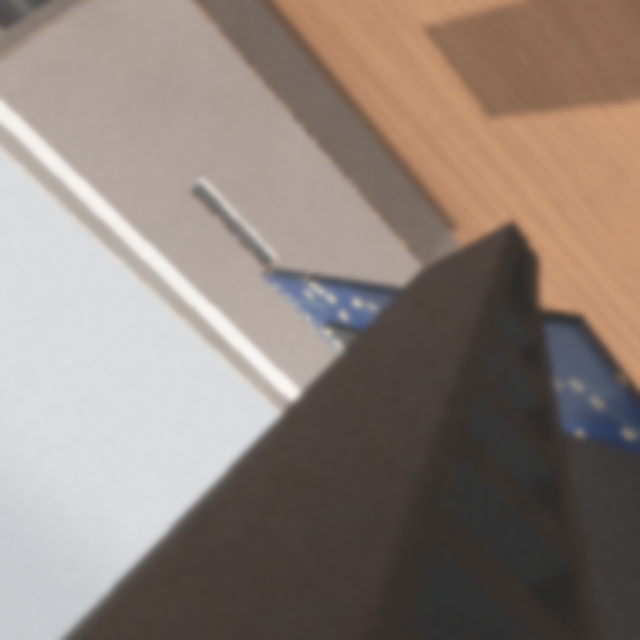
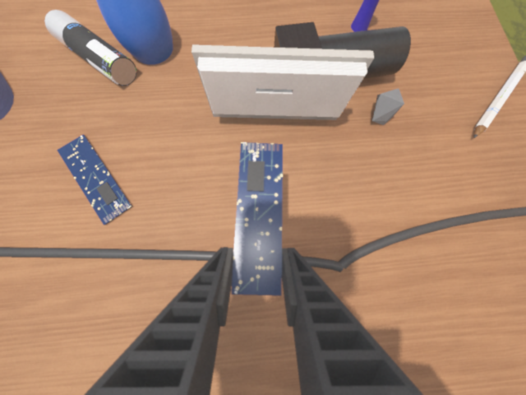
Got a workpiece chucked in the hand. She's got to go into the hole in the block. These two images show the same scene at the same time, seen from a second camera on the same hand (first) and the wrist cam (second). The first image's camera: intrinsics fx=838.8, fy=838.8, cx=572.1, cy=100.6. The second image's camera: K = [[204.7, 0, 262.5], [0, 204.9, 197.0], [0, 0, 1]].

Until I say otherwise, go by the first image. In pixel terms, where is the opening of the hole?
(235, 225)

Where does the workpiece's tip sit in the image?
(308, 316)

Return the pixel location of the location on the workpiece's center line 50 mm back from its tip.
(512, 364)

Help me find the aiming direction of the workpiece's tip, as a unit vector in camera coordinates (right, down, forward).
[-0.68, 0.08, 0.73]

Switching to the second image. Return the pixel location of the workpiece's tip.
(261, 143)

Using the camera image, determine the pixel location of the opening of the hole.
(274, 91)

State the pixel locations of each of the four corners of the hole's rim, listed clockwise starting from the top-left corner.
(256, 89), (292, 90), (291, 93), (256, 92)

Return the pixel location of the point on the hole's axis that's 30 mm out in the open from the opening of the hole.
(274, 136)

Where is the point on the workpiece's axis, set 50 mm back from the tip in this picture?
(258, 248)

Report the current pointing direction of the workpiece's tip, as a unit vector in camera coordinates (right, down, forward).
[0.03, -0.97, 0.24]

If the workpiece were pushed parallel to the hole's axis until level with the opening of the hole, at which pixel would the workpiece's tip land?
(262, 74)

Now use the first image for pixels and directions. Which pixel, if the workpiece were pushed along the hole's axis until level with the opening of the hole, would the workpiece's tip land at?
(214, 296)

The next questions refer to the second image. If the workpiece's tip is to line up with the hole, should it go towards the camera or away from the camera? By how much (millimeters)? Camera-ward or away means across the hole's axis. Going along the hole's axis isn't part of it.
Away, 12.0 mm

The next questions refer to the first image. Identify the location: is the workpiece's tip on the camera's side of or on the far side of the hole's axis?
Camera's side

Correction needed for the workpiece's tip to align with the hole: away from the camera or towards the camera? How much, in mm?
Away, 1.2 mm
